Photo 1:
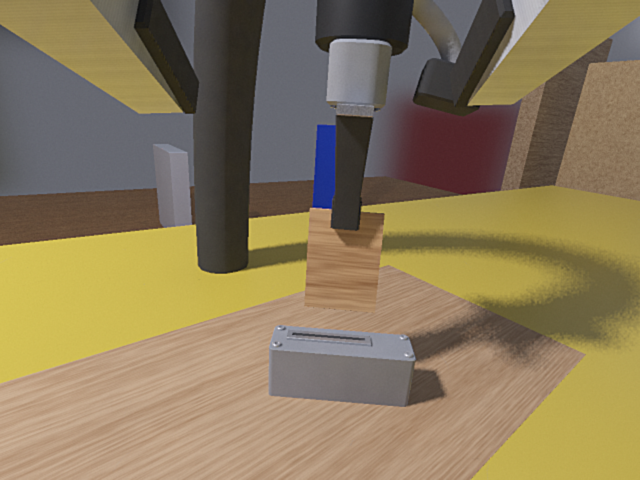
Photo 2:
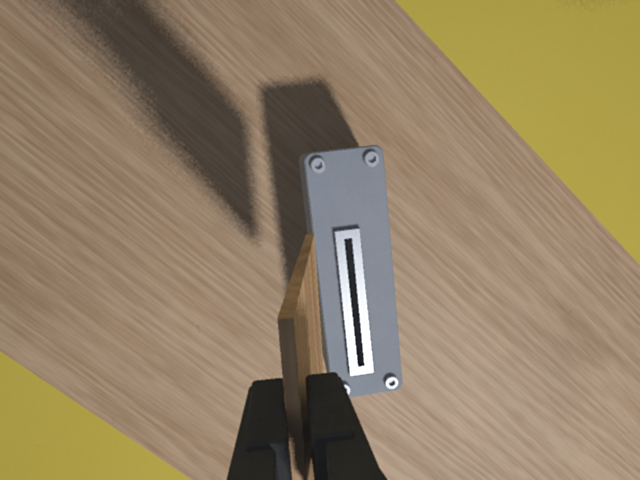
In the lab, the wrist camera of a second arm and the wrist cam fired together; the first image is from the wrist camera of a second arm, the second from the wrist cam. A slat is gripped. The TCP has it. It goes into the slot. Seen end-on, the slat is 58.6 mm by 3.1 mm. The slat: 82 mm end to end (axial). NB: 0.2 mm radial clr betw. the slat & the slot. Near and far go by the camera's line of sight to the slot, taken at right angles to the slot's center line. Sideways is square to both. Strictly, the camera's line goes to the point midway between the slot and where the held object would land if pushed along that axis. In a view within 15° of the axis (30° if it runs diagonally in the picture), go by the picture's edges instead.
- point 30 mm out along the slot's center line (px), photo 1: x=331, y=303
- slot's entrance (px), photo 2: x=354, y=304
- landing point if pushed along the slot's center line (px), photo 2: x=312, y=294
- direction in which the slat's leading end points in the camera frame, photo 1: [-0.06, 0.98, 0.20]
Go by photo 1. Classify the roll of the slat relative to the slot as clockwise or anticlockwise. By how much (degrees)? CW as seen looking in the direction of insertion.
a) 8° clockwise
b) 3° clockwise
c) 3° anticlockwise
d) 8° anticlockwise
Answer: b
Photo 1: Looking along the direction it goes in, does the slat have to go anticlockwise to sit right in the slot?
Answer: Yes
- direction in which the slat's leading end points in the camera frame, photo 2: [0.04, -0.21, 0.98]
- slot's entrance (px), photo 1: x=329, y=336
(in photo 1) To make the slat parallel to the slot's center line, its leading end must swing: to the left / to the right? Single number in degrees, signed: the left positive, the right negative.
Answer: 1
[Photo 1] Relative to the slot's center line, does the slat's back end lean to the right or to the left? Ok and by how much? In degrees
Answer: 1° left
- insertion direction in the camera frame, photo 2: [-0.10, -0.19, 0.98]
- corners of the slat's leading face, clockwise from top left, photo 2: x=306, y=233, x=314, y=233, x=323, y=375, x=316, y=375
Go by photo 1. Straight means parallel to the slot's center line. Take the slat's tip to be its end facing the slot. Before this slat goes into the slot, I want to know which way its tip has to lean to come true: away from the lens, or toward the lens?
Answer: Away from the lens
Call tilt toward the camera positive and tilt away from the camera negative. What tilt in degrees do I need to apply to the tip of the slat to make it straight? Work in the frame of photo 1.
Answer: -8°
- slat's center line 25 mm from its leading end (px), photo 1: x=341, y=280
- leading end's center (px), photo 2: x=315, y=307
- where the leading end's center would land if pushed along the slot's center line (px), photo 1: x=337, y=324
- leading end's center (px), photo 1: x=339, y=309
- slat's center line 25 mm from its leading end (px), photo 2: x=311, y=334
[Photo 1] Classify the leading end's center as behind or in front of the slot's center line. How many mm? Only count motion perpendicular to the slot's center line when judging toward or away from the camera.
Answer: 18.1 mm behind
